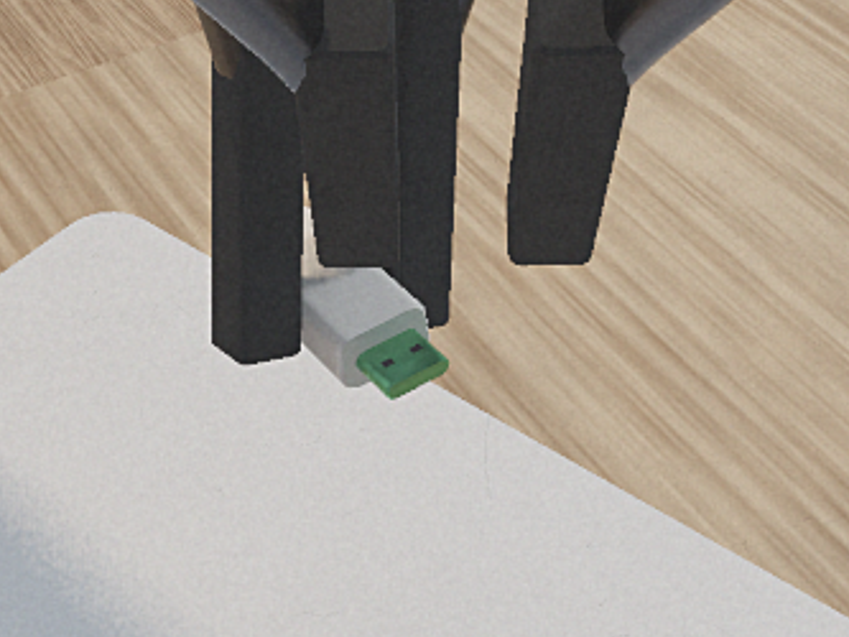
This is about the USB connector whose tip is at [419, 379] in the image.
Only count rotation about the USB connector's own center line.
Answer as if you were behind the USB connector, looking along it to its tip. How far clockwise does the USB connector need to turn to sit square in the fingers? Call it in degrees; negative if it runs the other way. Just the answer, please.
-18
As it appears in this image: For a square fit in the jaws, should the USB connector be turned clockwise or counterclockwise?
Clockwise
